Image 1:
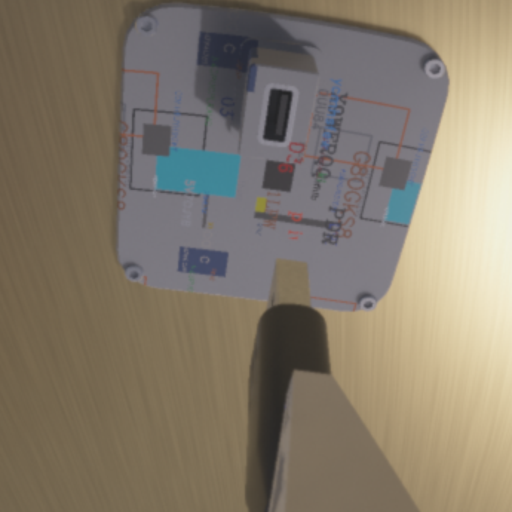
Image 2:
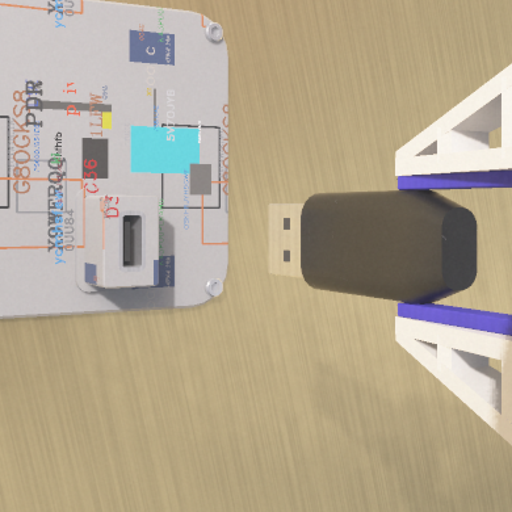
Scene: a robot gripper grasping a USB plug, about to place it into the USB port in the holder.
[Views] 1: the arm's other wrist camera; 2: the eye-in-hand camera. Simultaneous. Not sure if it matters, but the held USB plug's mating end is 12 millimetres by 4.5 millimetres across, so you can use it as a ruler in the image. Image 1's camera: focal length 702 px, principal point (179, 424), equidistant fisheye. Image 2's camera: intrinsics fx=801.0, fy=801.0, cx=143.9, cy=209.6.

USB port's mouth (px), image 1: (277, 115)
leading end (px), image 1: (284, 293)
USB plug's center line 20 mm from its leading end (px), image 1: (288, 389)
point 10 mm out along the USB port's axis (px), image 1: (279, 133)
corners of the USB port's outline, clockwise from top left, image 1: (270, 87), (293, 91), (284, 142), (262, 139)
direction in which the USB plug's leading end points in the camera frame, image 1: [0.09, -0.73, 0.68]
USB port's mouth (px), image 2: (132, 241)
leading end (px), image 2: (278, 238)
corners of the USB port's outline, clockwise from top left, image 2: (122, 215), (141, 215), (141, 266), (122, 267)
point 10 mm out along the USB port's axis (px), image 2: (149, 242)
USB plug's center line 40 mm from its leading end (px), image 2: (458, 248)
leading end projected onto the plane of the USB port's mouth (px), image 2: (132, 230)
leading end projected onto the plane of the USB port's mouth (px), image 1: (275, 126)
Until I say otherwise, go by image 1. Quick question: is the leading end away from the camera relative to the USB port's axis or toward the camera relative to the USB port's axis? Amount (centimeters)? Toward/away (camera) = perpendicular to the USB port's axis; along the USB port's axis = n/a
away, 0.26 cm
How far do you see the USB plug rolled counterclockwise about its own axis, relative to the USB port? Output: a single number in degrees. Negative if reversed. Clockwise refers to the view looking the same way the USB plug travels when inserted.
0
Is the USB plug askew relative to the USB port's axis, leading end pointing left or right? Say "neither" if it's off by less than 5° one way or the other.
neither
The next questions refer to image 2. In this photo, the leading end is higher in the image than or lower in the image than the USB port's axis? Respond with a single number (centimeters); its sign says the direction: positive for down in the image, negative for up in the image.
-0.27
